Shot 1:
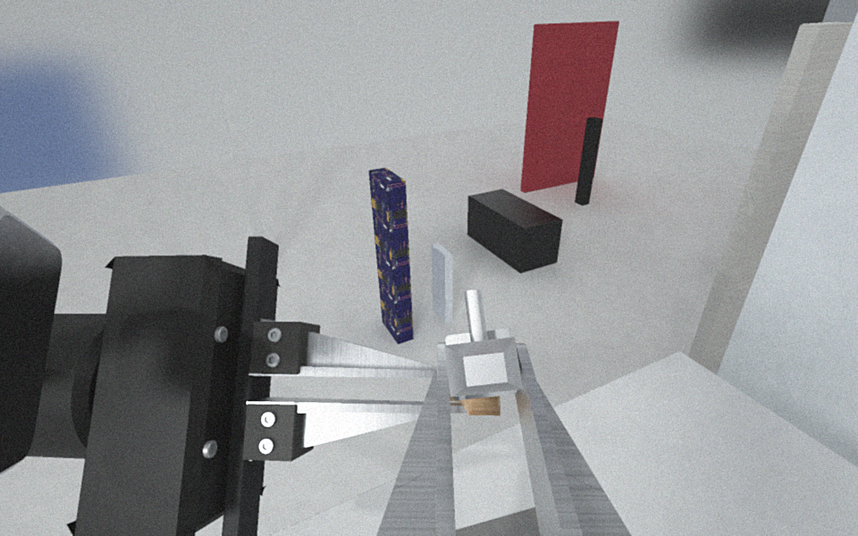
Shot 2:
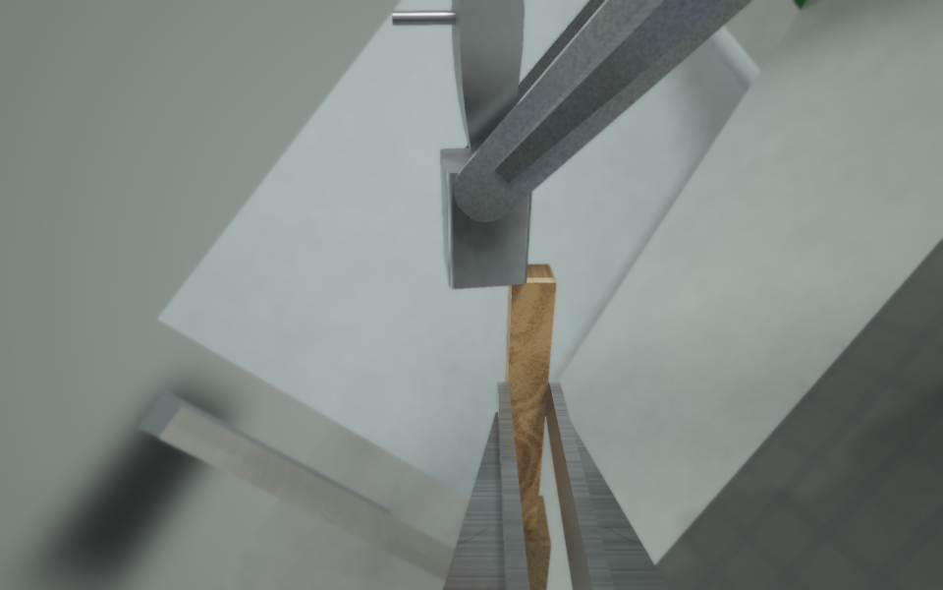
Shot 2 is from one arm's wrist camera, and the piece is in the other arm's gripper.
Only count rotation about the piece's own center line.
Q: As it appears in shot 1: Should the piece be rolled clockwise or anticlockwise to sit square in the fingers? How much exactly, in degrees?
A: 7° clockwise
